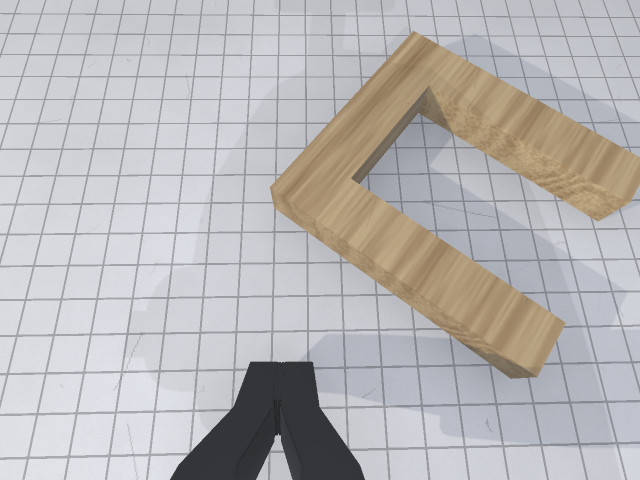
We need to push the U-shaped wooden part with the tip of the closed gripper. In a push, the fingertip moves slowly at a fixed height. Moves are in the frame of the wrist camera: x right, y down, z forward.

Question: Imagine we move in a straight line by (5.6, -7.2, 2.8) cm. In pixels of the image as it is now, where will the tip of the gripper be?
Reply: (420, 187)

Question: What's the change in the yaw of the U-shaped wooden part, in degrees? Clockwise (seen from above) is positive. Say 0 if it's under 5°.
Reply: 0
